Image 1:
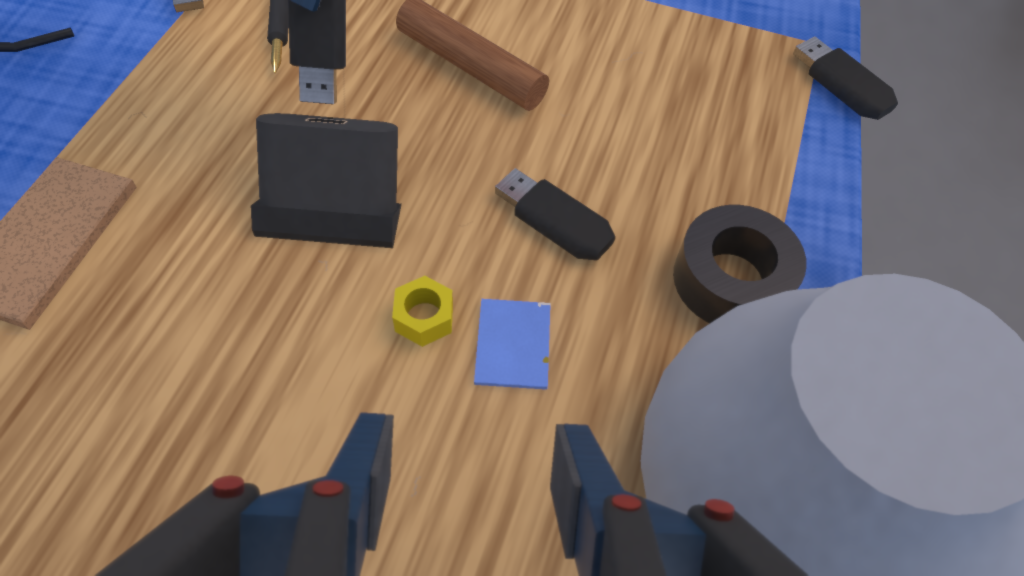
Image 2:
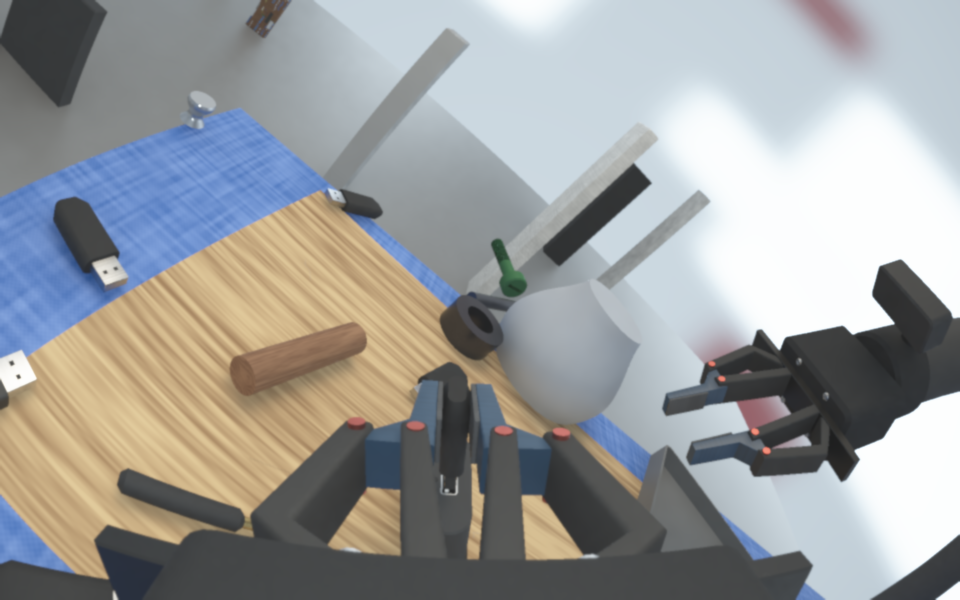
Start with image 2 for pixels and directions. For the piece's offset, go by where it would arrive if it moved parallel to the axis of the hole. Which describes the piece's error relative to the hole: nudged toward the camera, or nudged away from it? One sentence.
It's nudged toward the camera.
